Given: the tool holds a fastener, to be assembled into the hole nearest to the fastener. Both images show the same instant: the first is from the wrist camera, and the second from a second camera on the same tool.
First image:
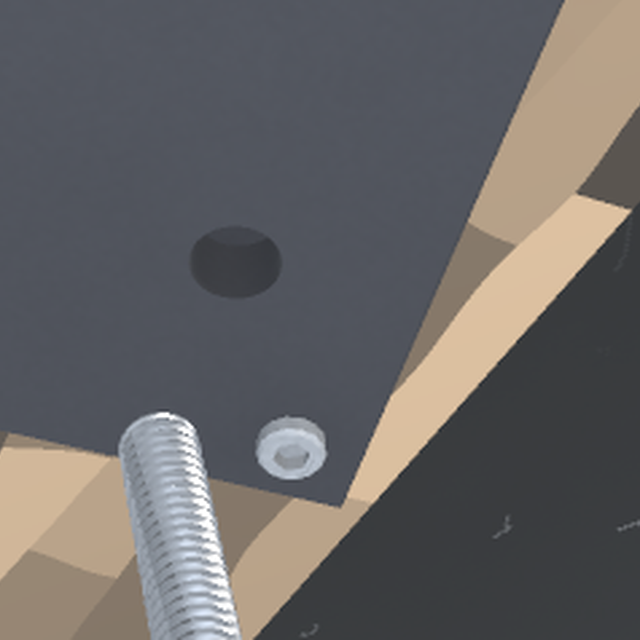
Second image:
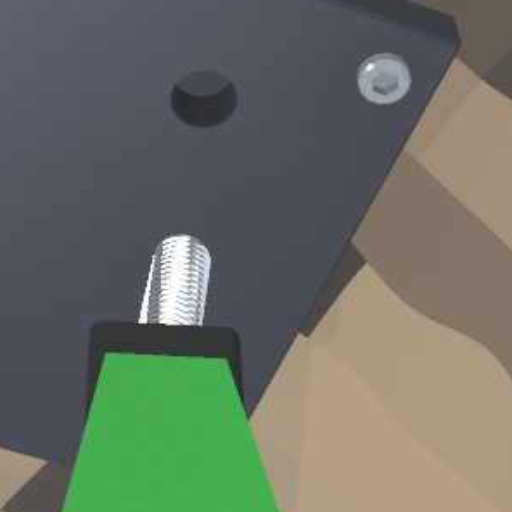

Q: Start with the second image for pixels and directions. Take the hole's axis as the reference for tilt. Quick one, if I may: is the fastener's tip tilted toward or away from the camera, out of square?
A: Away
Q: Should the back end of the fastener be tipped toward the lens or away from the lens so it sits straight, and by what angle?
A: Away from the lens, 11°
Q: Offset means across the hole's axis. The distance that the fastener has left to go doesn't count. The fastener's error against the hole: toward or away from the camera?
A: Away
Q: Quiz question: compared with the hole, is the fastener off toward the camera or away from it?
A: Away from it
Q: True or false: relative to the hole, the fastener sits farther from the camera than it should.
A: True
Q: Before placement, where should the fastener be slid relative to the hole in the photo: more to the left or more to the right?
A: It should be slid more to the right.
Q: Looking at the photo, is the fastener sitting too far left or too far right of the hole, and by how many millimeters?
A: Too far left, 2.4 mm
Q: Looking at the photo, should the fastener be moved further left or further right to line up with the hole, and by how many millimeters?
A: Further right, 2.4 mm
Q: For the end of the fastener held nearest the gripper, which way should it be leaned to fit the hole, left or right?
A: right
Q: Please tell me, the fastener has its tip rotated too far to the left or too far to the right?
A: Too far to the right.
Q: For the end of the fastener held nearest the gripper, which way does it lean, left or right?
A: left
